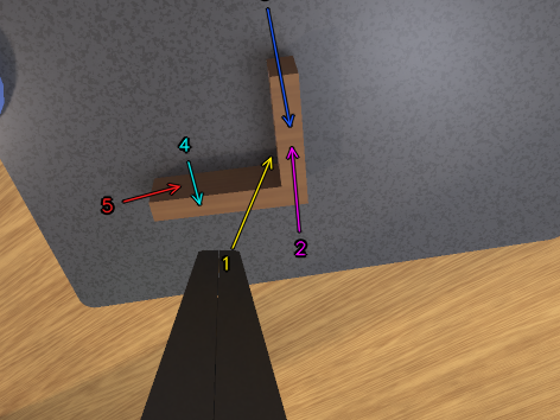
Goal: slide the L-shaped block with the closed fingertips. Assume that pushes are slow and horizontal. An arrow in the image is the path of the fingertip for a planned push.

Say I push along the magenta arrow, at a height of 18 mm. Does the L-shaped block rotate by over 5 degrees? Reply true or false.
true
